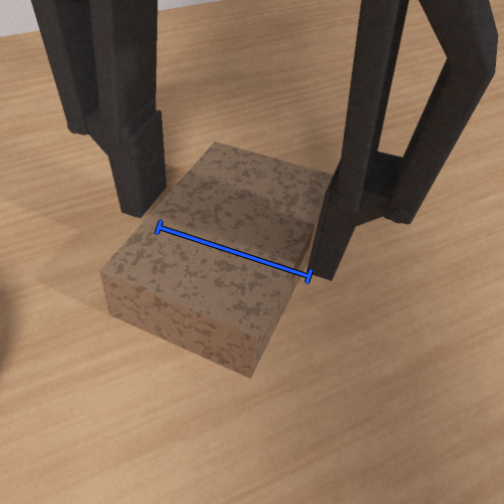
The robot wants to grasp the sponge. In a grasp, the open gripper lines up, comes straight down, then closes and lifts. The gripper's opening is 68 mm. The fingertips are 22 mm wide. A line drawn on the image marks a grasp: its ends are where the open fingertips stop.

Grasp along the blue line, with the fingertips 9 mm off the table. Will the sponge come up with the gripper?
Yes.
